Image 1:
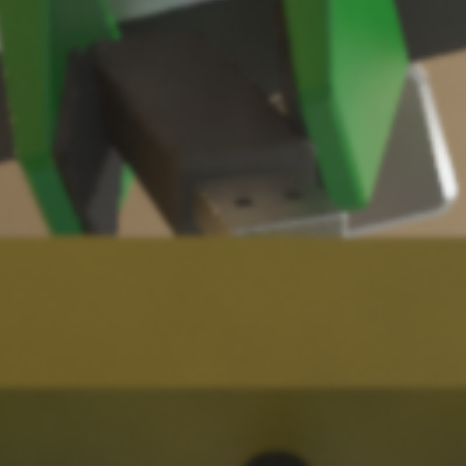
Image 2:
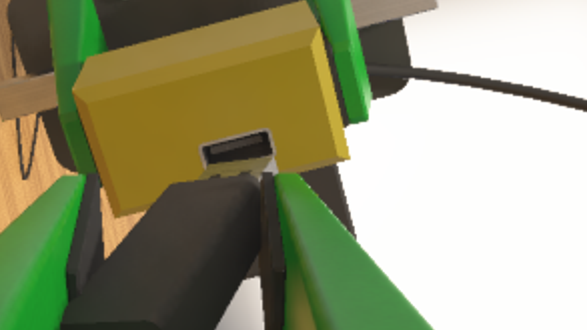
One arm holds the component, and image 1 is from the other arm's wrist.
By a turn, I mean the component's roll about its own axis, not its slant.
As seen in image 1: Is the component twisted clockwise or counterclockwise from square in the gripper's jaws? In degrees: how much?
Clockwise, 17°
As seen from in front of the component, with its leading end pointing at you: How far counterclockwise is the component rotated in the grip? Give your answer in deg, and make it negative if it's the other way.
-17
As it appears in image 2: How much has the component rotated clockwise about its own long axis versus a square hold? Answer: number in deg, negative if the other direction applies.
-17
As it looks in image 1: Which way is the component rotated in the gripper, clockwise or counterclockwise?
Clockwise
